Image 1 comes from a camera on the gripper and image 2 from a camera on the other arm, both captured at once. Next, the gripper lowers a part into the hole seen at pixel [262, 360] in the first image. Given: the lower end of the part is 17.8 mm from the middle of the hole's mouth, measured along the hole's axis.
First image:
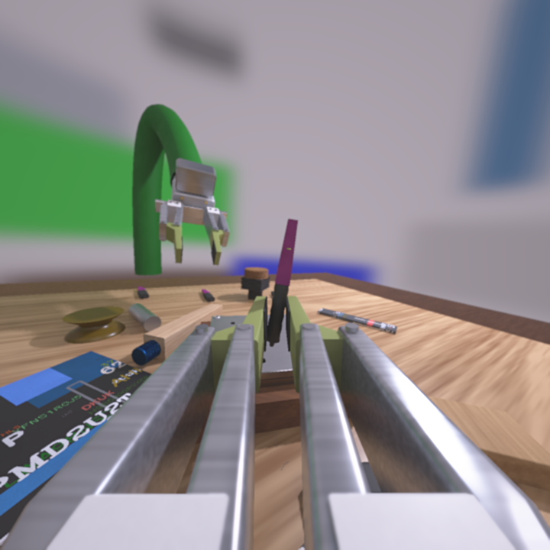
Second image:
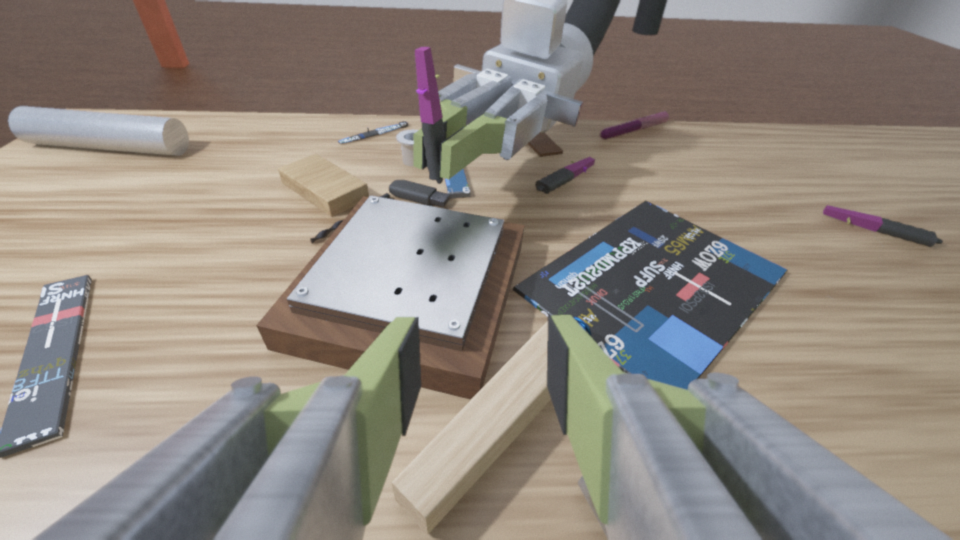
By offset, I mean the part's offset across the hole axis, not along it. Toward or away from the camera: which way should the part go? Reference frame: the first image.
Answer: Away from the camera
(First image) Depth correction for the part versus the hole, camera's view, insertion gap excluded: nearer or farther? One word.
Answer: farther
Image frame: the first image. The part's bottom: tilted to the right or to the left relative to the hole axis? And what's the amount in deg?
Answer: 6° left
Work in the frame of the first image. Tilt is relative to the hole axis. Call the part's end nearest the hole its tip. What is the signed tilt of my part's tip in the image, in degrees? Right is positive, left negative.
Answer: -6°
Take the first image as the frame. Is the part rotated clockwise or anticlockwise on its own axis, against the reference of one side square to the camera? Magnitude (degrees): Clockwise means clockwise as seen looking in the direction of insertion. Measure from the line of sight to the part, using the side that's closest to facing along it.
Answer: Hard to tell from this view: somewhere between 6° clockwise and 46° anticlockwise. A closer look or another angle would help.
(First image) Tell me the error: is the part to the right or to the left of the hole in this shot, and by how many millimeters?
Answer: To the right, 5.0 millimeters
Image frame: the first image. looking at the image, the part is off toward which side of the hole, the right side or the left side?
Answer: the right side
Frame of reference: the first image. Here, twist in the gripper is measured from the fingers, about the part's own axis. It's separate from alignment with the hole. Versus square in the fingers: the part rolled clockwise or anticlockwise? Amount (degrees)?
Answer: Can't tell exactly from this view: somewhere between 20° clockwise and 18° anticlockwise. A closer look or another angle would help.
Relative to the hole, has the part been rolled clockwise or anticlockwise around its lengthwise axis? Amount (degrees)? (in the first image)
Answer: Unclear from this view: somewhere between 19° clockwise and 19° anticlockwise. A closer look or another angle would help.
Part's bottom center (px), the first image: (271, 345)
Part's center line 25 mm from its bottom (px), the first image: (278, 305)
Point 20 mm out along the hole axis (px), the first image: (264, 332)
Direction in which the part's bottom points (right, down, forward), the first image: [-0.16, 0.98, 0.15]
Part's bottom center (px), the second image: (440, 182)
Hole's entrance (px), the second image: (437, 219)
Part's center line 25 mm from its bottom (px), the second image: (434, 143)
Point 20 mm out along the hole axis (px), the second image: (437, 191)
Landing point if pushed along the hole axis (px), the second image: (440, 207)
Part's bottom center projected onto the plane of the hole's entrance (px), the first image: (269, 372)
